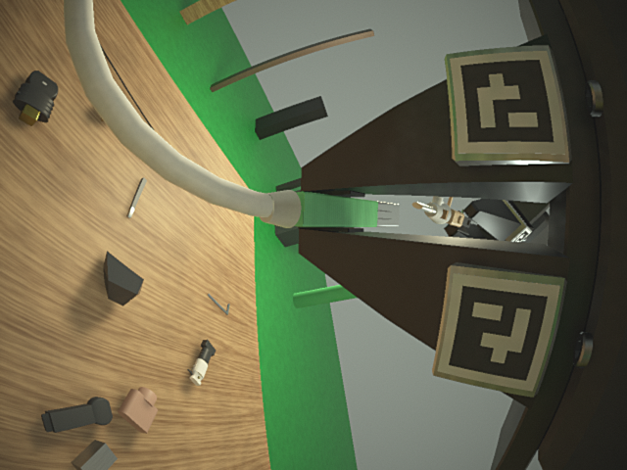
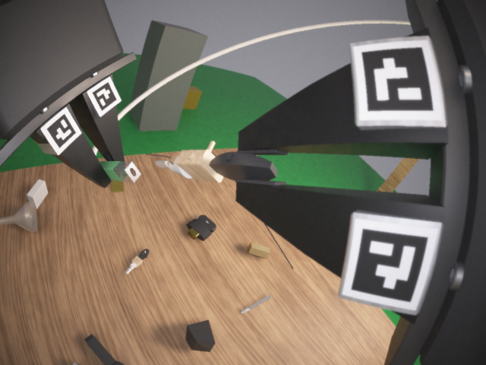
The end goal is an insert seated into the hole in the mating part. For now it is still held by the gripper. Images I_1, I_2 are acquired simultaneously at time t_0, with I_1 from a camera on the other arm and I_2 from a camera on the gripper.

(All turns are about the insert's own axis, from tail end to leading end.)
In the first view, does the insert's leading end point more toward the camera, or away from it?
toward
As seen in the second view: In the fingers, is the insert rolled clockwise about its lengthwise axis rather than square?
yes
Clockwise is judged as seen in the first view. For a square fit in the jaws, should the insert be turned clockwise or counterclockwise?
clockwise
